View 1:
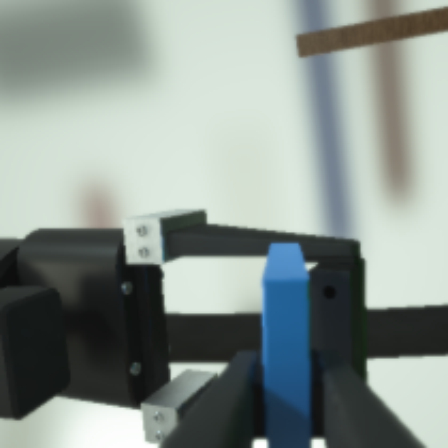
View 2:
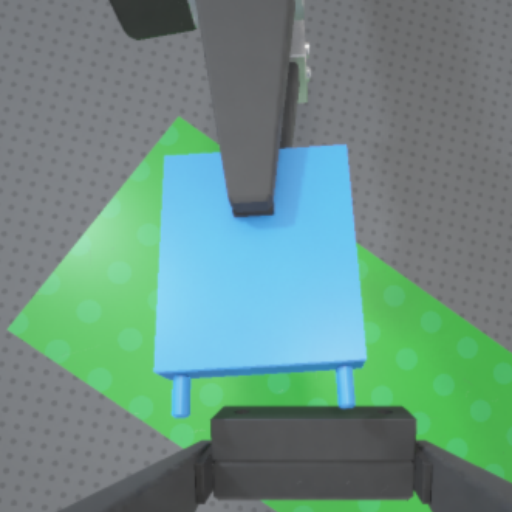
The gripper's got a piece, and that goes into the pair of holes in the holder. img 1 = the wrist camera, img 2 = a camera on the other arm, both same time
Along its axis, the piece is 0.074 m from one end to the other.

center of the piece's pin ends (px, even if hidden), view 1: [286, 317]
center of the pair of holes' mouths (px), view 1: [331, 352]
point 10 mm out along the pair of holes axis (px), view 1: [322, 364]
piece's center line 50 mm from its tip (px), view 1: [287, 372]
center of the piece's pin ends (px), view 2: [263, 412]
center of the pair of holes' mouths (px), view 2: [313, 411]
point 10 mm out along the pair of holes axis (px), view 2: [313, 377]
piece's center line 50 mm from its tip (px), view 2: [259, 233]
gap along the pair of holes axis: 3.5 mm
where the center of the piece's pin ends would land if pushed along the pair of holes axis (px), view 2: [264, 426]
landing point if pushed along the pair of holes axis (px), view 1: [290, 314]
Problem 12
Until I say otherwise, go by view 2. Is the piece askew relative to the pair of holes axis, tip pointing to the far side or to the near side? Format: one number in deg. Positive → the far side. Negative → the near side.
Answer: -21
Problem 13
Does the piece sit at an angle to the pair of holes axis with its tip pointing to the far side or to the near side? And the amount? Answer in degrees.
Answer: near side, 21°
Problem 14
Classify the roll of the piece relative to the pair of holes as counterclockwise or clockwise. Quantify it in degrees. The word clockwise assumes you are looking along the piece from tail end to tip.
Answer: clockwise, 1°
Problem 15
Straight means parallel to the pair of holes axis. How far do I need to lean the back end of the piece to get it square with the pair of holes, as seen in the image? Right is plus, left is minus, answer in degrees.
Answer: 2°
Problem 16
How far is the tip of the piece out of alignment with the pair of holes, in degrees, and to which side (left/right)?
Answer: 2 degrees, right
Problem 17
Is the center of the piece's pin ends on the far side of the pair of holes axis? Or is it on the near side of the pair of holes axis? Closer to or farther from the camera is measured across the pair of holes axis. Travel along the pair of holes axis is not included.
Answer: near side
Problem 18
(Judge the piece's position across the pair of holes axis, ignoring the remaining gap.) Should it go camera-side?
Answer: No.
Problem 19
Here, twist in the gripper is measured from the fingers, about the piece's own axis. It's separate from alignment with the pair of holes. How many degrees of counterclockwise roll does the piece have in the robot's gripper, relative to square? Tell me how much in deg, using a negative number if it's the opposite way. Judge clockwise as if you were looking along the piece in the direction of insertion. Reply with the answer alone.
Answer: 0
